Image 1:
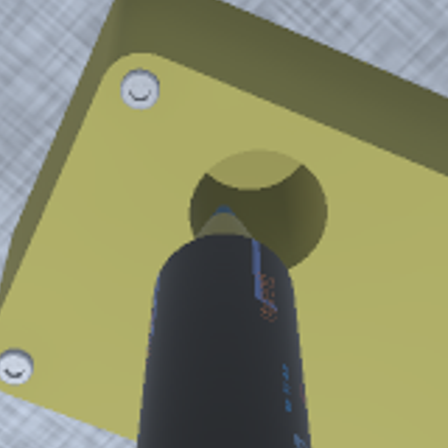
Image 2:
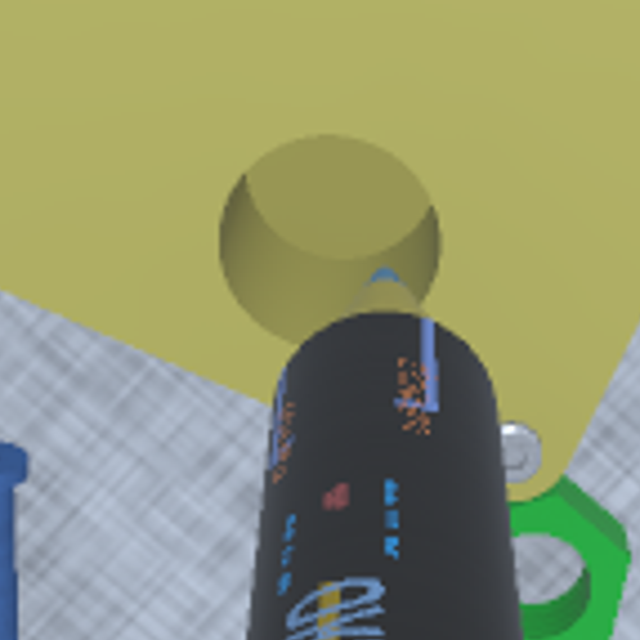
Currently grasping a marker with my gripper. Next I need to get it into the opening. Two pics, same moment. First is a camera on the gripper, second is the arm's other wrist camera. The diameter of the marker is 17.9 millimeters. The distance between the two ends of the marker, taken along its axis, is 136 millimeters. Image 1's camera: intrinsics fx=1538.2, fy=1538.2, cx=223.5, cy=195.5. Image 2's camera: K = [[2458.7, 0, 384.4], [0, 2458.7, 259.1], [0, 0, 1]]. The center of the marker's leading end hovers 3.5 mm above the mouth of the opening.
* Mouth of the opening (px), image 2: [329, 243]
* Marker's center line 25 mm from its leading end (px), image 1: [224, 275]
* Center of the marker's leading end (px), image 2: [384, 276]

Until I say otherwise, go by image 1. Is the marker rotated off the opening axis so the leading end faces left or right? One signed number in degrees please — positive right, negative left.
0.8
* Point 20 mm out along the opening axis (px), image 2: [319, 303]
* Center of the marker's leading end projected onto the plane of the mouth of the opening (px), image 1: [223, 201]

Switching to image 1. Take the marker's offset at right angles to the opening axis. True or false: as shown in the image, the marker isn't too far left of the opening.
False
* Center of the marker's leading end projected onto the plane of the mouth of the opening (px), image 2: [385, 266]

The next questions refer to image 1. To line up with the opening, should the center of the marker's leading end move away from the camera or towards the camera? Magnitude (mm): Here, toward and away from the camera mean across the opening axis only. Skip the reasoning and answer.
2.5 mm away
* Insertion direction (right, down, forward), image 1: [-0.02, -0.40, 0.92]
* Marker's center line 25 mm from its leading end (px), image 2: [384, 378]
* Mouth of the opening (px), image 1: [258, 214]
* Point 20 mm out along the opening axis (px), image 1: [264, 274]
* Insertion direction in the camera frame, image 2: [0.02, -0.26, 0.97]

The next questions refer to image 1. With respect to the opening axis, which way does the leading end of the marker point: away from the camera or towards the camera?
Away

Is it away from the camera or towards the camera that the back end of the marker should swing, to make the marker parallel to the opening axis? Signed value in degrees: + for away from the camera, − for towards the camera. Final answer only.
4.4
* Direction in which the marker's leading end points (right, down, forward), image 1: [0.00, -0.33, 0.94]
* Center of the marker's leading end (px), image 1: [224, 210]
